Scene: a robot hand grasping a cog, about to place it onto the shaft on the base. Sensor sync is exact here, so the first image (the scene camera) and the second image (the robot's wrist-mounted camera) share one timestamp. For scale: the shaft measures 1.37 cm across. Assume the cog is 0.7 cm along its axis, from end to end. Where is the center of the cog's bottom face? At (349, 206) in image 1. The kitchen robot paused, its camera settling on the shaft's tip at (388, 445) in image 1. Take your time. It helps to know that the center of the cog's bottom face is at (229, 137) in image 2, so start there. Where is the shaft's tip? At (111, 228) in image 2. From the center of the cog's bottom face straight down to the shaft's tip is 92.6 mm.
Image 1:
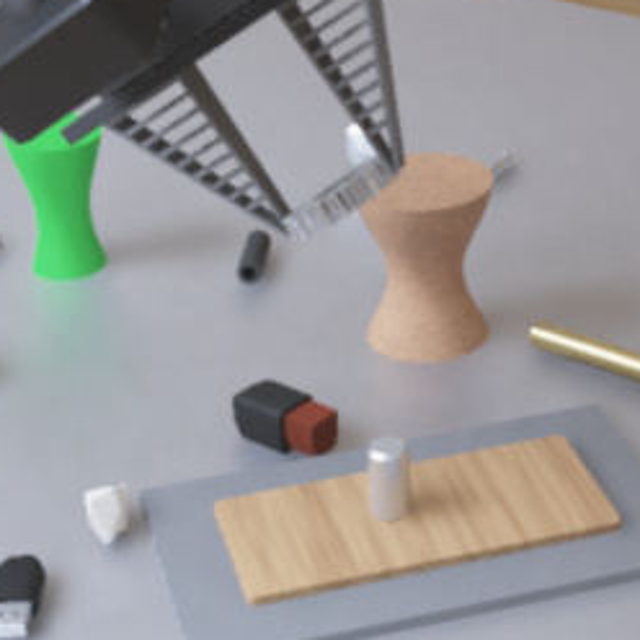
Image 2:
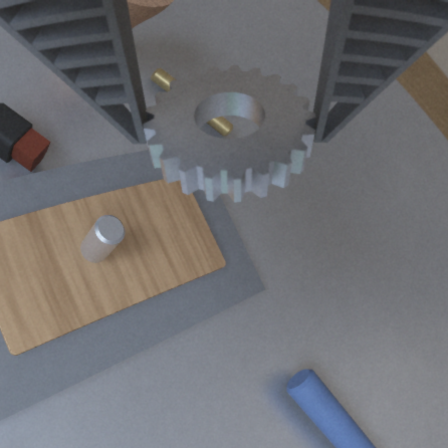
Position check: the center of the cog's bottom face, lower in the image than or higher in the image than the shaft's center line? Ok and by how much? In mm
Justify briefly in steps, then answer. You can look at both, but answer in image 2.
Bottom at (229, 137), shaft at (111, 228)
Gap along the axis ≈ 92.6 mm
Pushed straight on, it lands at (101, 267)
Its miss has a component of 40.9 px toward the bottom of the picture
Scale that way ≈ 2.23 px/mm
Offset = 40.9 / 2.23 = 18.3 mm
So: 18.3 mm lower

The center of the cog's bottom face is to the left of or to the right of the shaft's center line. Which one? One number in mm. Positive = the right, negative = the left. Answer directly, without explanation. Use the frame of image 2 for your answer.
-1.8

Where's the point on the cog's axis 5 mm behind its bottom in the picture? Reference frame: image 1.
(339, 192)

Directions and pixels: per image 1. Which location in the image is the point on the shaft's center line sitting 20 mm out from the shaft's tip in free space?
(385, 391)

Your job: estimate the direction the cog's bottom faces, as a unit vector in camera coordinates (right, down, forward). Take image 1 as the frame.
[0.55, 0.82, 0.17]

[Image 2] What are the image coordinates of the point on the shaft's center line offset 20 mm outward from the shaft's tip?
(128, 207)

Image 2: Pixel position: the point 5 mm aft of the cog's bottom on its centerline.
(229, 121)

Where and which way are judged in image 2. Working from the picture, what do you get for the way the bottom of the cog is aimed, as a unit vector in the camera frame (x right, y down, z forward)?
[-0.01, 0.42, 0.91]

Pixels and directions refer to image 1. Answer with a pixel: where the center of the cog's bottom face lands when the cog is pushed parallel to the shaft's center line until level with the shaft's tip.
(366, 475)
